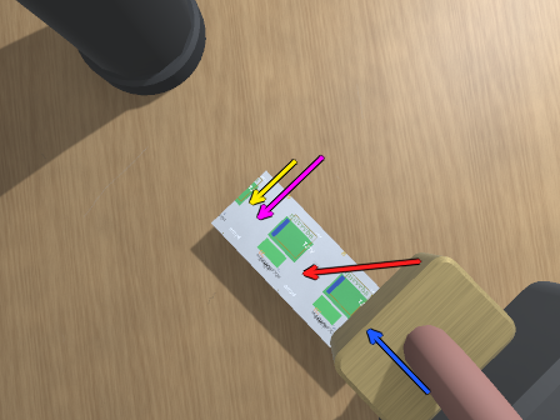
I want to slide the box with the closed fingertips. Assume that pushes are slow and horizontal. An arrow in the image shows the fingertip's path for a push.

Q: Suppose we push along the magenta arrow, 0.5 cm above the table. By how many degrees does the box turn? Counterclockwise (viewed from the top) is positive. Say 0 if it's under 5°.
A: 24
